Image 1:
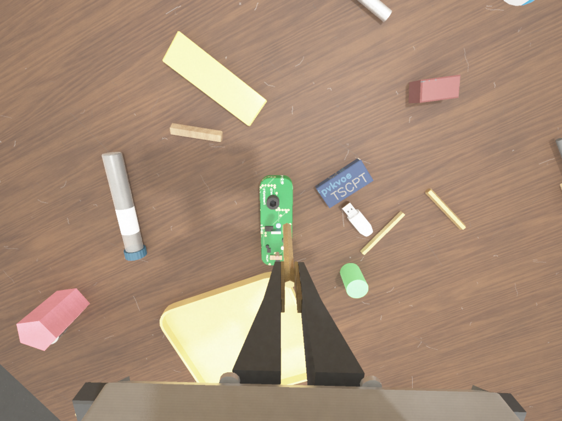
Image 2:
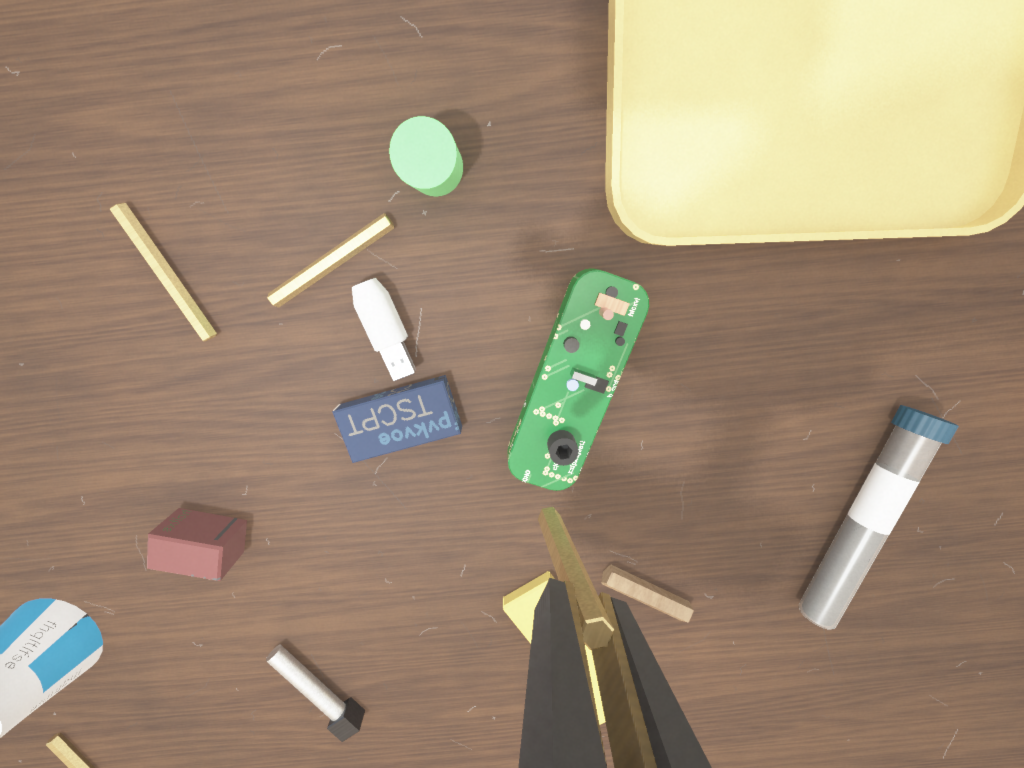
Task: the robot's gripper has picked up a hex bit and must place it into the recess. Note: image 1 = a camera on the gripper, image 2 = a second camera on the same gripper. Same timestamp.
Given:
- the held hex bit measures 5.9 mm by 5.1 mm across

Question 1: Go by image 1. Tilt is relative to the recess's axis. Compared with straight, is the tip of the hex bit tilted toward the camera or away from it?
The tip is tilted 10° toward the camera.

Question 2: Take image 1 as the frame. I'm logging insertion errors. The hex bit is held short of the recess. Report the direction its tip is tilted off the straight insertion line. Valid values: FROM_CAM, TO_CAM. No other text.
TO_CAM

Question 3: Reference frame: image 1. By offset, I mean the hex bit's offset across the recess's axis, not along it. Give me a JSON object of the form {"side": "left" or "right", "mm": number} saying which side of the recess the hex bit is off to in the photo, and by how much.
{"side": "right", "mm": 10.3}

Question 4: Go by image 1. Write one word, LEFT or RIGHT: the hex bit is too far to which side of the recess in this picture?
RIGHT

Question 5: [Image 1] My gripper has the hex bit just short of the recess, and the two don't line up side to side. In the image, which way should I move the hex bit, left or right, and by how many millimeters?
Left, 10.3 mm

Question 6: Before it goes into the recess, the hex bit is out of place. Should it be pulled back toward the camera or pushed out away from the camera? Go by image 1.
Pushed out
